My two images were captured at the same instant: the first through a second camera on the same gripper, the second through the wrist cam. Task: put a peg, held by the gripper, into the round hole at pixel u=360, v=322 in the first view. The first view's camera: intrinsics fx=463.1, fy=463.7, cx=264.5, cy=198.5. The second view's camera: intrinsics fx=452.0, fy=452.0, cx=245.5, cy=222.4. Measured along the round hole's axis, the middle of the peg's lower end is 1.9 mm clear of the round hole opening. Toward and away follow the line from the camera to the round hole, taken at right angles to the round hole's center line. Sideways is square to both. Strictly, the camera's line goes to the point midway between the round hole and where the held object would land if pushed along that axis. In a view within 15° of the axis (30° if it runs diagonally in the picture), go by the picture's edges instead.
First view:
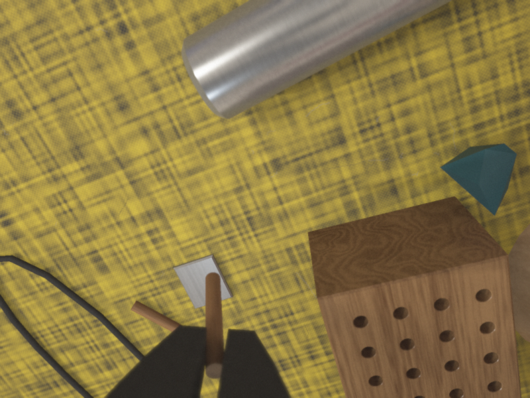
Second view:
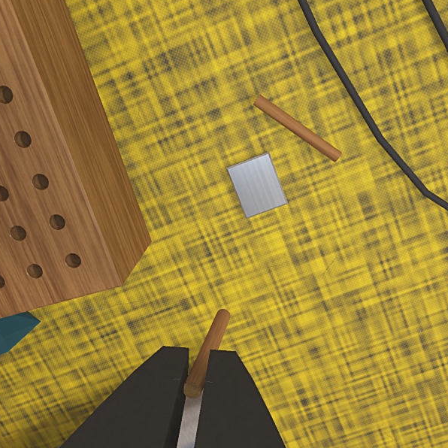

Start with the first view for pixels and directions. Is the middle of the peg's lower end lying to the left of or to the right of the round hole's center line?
left
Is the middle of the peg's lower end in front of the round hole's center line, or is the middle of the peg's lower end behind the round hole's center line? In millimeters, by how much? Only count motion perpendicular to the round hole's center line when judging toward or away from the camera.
17.9 mm in front
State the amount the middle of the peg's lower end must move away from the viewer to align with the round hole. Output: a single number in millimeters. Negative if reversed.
+17.9
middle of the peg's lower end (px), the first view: [212, 278]
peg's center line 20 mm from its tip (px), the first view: [214, 326]
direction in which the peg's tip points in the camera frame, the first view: [-0.12, -0.40, 0.91]
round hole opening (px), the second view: [72, 260]
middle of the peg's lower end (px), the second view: [223, 315]
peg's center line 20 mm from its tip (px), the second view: [207, 354]
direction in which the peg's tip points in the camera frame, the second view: [0.15, -0.27, 0.95]
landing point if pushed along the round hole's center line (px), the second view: [223, 312]
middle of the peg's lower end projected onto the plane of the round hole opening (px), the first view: [213, 274]
